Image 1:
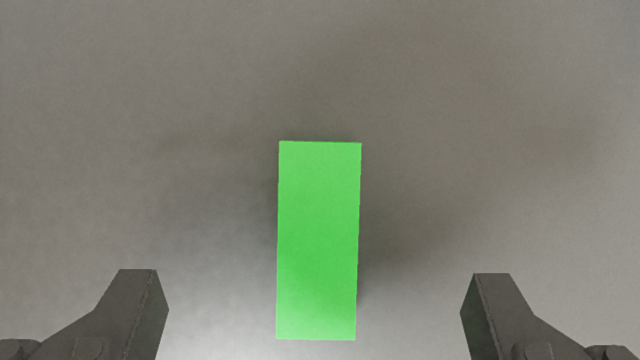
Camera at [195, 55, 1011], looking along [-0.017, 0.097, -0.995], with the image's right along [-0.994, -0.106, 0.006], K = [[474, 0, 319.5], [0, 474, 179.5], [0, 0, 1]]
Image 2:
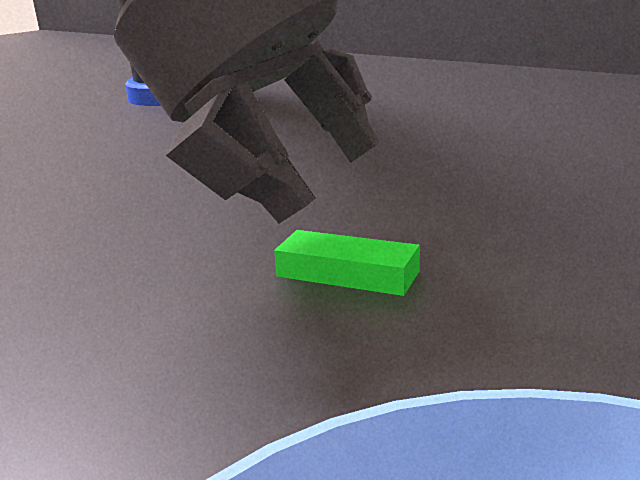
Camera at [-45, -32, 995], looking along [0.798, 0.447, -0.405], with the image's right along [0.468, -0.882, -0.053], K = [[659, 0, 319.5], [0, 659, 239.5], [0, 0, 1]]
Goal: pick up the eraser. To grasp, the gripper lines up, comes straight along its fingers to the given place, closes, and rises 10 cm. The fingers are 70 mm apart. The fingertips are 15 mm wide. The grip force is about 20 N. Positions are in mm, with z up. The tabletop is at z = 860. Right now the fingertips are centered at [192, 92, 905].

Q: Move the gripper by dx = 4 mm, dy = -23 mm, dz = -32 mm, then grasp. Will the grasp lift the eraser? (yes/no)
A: yes
